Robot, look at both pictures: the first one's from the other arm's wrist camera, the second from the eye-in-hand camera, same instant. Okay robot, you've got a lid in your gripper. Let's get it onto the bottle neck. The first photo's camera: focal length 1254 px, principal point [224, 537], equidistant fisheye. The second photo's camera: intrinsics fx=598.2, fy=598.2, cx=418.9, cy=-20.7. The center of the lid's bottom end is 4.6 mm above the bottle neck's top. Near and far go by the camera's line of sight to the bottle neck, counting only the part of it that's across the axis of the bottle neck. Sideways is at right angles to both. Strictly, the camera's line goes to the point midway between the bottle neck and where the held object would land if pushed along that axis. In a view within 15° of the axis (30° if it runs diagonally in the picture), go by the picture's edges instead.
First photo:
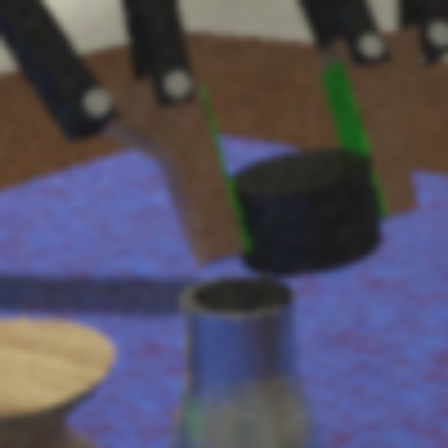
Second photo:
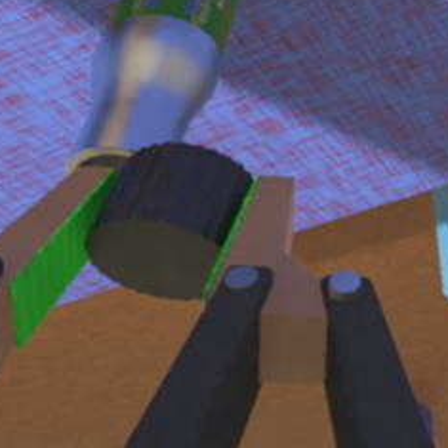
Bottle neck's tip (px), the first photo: [238, 293]
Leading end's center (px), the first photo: [311, 249]
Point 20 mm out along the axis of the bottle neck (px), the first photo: [232, 190]
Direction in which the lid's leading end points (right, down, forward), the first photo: [0.19, 0.83, 0.53]
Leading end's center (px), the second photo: [193, 185]
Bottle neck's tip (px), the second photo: [118, 179]
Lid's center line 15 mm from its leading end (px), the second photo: [163, 256]
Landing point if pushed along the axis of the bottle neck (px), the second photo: [198, 165]
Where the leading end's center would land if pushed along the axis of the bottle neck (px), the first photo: [312, 272]
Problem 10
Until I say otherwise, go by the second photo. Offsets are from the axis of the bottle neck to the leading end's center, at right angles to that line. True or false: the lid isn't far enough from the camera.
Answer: True
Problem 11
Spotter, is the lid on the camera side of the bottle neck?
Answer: Yes
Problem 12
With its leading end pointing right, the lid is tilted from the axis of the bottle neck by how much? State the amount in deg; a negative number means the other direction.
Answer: 8
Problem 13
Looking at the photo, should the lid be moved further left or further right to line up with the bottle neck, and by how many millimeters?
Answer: Further left, 14 mm
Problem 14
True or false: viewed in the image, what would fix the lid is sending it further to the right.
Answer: False
